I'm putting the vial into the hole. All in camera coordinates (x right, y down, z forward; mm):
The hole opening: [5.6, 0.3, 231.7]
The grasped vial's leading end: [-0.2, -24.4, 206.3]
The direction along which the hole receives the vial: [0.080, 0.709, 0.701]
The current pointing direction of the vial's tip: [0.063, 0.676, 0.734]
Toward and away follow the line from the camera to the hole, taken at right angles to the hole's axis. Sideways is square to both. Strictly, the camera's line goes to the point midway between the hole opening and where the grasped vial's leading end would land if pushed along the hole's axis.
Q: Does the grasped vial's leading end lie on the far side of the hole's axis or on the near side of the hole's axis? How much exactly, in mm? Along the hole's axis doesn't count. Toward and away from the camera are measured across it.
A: Near side, 0.6 mm

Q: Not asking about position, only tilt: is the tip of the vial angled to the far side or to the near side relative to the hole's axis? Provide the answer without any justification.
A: Far side

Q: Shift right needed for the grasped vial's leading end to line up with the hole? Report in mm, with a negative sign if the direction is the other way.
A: +3.0

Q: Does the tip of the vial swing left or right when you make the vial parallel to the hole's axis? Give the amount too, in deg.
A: Right, 1 degree
